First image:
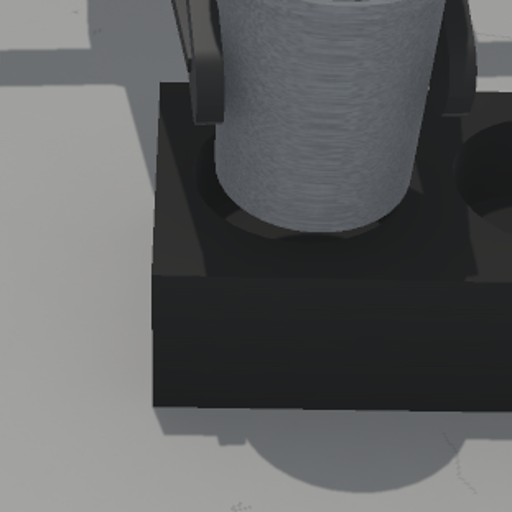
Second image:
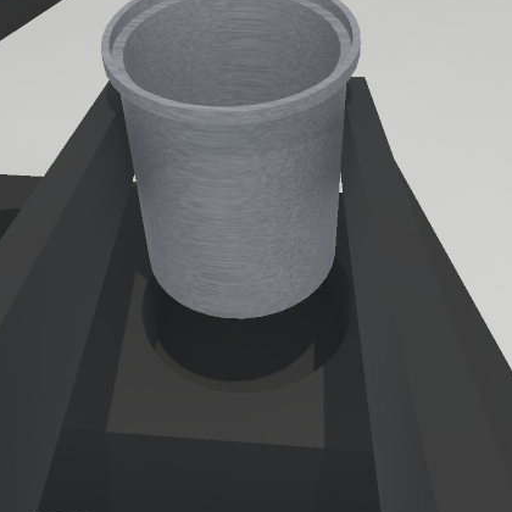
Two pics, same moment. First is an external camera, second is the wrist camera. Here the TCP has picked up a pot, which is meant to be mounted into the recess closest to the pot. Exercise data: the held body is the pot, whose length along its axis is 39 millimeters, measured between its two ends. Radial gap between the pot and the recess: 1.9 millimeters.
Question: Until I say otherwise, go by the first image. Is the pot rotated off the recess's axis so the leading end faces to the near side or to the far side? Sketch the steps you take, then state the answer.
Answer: Leading end at (313,165)
20 mm back along its center line: (324,52)
If it were straight, that would be at (323,47)
The difference has a component of 4.7 px to the near side
At about 4.0 px/mm, that's 4.7 / 4.0 = 1.2 mm
Its upper end leans asin(1.2 / 20) = 3° that way, so its leading end points to the far side
So: Far side

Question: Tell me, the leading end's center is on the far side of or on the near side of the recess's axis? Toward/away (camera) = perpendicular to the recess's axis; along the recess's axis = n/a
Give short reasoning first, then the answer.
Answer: The first image: leading end at (313,165), recess at (300,173)
The second image: leading end at (242,245), recess at (247,299)
Let g be the gap along the axis, d the offset away from the first image's camera, and s the offset to the right in the first image
s ≈ 1.8 mm
In the first image it looks 1.3 mm out along the axis: 0.8 g + 0.6 d = 1.3
In the second image it looks 8.3 mm out along the axis: 0.61 g - 0.77 d + 0.2 s = 8.3
Solving: g = 5.9 mm, d = -5.7 mm
So: Near side

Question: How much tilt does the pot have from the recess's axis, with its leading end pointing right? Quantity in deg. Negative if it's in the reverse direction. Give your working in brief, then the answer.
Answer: Leading end at (313,165)
20 mm back along its center line: (324,52)
If it were straight, that would be at (323,47)
The difference has a component of 1.4 px right
At about 7.31 px/mm, that's 1.4 / 7.31 = 0.2 mm
Its upper end leans asin(0.2 / 20) = 1° that way, so its leading end points left
So: -1

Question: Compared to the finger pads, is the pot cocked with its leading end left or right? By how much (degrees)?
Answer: Left, 1°

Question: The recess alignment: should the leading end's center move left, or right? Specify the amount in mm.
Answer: Left, 1.8 mm

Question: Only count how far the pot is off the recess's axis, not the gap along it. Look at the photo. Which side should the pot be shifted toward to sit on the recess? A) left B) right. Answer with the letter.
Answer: A
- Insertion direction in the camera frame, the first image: [-0.06, 0.70, 0.71]
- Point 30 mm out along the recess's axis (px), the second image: (239,159)
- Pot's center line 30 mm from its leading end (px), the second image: (234,89)
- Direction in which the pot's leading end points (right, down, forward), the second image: [0.01, 0.80, 0.60]
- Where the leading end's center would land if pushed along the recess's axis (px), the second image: (244,270)
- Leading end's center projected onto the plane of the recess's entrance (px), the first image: (310,197)

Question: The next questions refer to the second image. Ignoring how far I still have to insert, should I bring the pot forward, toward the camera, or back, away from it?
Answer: I should bring it forward.

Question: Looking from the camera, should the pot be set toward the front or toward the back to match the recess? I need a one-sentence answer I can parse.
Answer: It should be set toward the front.

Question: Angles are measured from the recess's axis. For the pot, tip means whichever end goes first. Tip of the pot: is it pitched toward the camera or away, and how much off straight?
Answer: Toward, 3°
